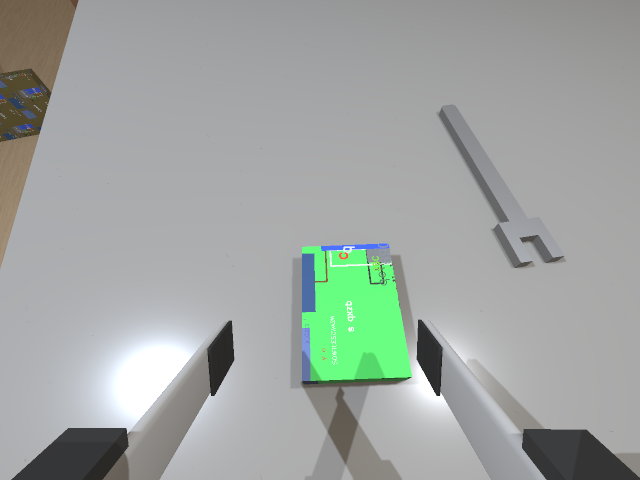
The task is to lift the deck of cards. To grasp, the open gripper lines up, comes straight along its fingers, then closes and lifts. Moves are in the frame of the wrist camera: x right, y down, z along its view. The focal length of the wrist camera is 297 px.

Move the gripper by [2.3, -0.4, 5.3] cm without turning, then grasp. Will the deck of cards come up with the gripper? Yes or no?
Yes
